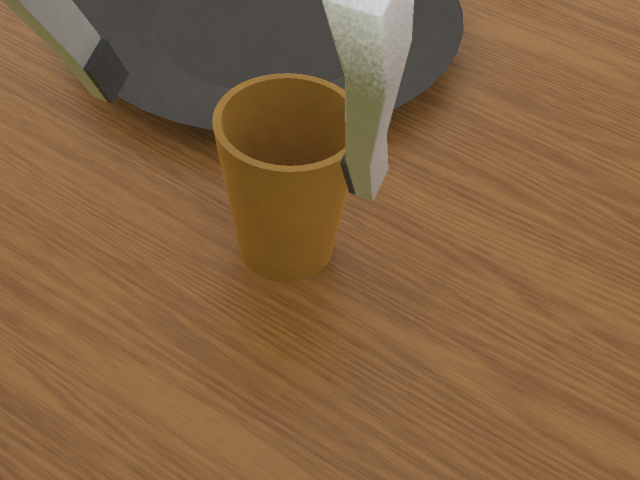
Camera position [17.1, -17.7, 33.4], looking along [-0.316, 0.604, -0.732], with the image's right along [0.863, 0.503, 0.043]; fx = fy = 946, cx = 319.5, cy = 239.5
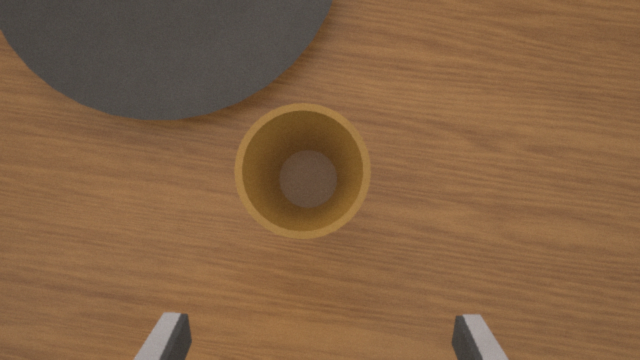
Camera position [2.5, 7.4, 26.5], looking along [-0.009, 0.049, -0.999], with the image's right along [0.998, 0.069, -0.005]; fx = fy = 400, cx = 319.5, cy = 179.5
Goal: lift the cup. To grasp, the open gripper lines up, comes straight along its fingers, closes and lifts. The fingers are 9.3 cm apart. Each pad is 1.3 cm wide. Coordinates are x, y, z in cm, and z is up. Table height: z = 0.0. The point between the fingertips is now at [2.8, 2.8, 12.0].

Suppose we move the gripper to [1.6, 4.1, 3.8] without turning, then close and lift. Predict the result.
The fingers miss it, and close on air.
